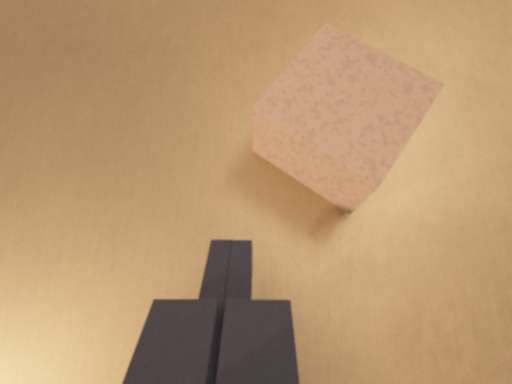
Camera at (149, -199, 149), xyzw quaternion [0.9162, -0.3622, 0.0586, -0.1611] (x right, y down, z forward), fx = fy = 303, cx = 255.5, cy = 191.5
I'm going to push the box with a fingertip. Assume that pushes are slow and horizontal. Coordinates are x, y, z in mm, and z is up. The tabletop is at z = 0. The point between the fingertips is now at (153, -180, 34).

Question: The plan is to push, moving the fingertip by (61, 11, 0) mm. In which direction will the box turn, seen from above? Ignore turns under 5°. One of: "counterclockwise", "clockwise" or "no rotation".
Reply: no rotation

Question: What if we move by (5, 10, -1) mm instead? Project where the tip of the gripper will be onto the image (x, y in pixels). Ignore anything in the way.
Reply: (225, 226)

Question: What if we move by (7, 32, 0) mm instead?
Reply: (191, 183)

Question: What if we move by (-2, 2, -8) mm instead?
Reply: (228, 255)
